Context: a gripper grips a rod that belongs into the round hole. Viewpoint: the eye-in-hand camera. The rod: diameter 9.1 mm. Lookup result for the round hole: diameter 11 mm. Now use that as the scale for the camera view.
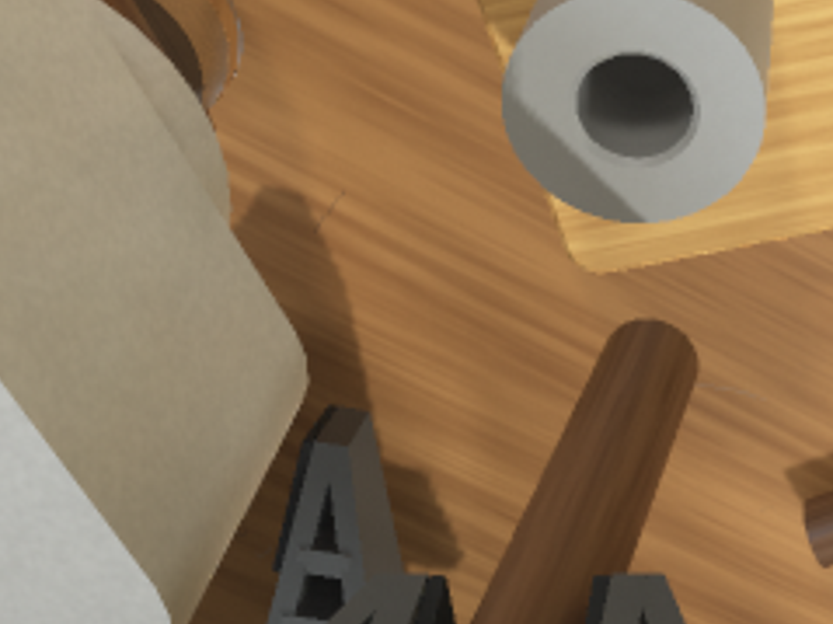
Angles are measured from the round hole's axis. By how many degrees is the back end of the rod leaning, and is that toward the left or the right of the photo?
8°, toward the left.
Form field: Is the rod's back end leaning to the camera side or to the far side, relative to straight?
The back end leans 3° to the camera side.
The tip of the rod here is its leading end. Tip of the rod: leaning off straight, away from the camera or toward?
Away
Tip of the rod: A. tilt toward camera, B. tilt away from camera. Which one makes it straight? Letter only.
A
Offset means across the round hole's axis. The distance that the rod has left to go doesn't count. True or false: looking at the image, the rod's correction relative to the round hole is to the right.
False
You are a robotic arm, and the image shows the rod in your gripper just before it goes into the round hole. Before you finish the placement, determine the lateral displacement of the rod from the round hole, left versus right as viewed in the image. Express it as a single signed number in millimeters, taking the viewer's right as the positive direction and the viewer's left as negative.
+6.4 mm
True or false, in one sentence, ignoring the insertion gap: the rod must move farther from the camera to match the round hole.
False, it must not move farther from the camera.
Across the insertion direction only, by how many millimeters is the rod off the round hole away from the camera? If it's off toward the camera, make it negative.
+20.1 mm
